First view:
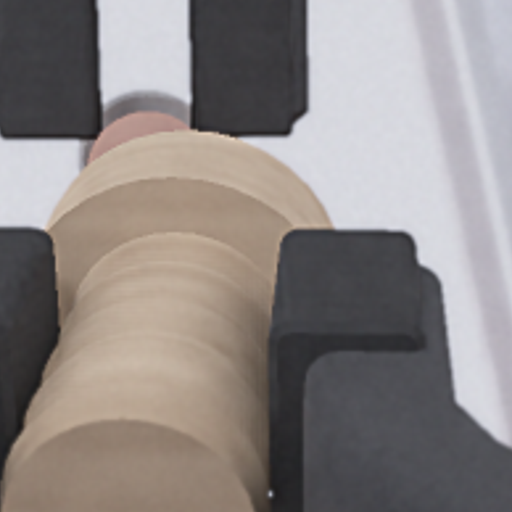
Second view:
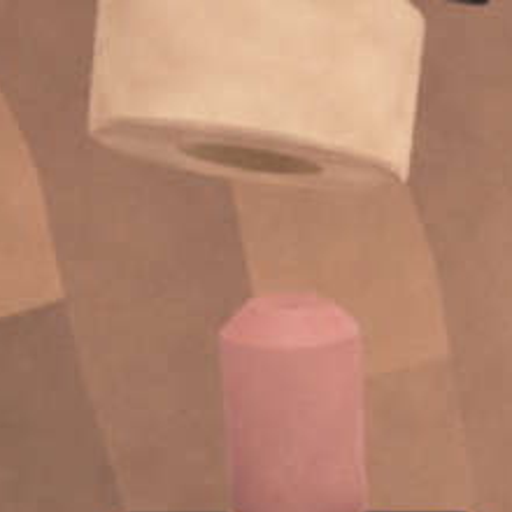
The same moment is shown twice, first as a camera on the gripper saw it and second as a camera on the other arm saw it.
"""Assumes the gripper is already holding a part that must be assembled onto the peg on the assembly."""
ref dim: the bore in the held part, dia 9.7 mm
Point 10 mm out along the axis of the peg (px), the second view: (278, 136)
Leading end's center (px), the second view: (250, 159)
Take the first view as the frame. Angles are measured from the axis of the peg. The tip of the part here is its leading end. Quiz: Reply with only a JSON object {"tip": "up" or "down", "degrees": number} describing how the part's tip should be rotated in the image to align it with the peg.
{"tip": "down", "degrees": 16}
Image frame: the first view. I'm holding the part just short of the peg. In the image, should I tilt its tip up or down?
Down
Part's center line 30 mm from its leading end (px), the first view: (139, 493)
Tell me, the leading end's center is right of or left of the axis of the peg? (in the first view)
Right
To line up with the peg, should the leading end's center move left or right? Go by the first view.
Left
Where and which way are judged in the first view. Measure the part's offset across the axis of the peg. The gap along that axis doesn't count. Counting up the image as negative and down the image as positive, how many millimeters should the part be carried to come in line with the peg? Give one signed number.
-6.6 mm
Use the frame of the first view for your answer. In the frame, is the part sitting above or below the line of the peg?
Below
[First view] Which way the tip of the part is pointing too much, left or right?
It points too much to the right.
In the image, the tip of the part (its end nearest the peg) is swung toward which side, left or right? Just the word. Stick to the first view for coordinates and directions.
right
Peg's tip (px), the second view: (288, 301)
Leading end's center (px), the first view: (193, 276)
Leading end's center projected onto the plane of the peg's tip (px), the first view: (190, 265)
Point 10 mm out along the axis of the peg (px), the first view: (149, 179)
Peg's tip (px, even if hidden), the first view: (149, 174)
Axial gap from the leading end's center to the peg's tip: 7.8 mm
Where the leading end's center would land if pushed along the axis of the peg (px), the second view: (257, 280)
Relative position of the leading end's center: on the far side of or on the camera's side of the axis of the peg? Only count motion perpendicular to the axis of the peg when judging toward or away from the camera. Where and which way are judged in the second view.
Far side
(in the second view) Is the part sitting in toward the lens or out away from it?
out
